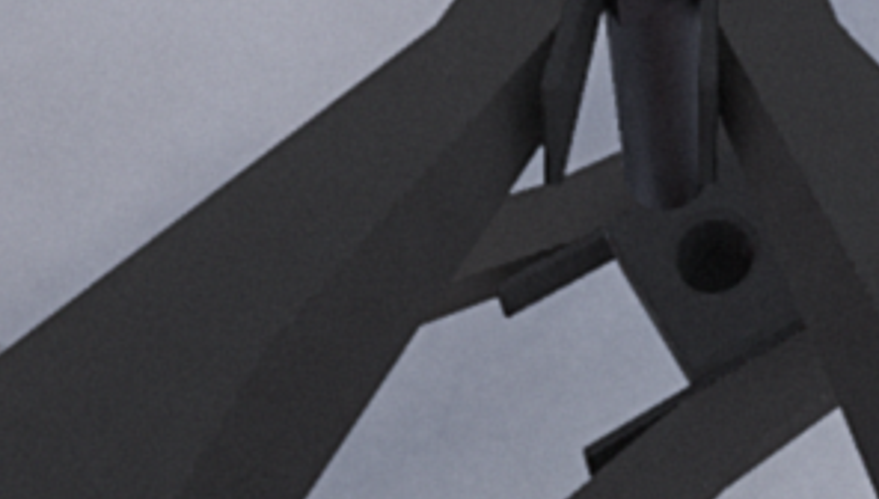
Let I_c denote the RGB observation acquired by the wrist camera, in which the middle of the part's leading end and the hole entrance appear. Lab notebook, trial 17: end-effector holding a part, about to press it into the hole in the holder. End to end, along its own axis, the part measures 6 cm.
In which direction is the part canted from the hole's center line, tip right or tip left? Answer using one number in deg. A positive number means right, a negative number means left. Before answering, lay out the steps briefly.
Tip at (666, 171)
30 mm back along its center line: (656, 49)
If it were straight, that would be at (628, 51)
The difference has a component of 27.6 px right
At about 8.9 px/mm, that's 27.6 / 8.9 = 3.1 mm
Its back end leans asin(3.1 / 30) = 6° that way, so its tip points left
So: -6
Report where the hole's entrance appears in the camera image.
(713, 252)
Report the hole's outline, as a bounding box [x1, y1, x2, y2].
[674, 215, 752, 290]
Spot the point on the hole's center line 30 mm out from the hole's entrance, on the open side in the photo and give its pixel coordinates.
(686, 156)
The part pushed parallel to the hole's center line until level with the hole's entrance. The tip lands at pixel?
(694, 263)
